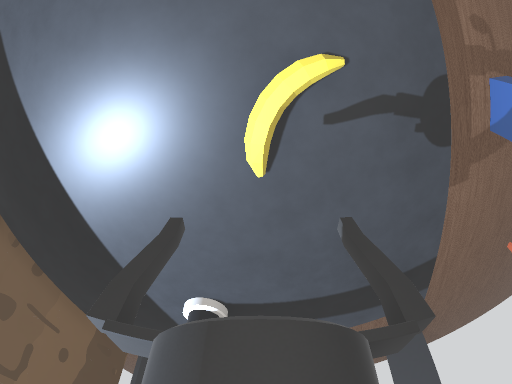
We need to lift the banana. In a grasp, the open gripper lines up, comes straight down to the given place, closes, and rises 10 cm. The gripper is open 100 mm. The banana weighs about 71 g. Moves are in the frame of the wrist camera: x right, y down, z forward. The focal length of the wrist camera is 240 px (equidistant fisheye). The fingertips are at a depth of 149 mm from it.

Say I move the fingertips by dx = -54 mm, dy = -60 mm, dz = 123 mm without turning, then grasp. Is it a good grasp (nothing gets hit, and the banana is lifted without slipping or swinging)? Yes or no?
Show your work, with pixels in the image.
Open fingertips: (171, 159) and (255, 157)
Their height above the table: 5 mm
Way in: a finger hits the banana at (255, 158).
Answer: No

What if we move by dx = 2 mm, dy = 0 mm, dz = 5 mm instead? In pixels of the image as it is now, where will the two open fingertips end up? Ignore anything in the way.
(189, 222) and (339, 221)

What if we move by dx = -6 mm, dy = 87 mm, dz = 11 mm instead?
(188, 328) and (317, 330)

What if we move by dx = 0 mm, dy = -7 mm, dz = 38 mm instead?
(197, 208) and (322, 208)
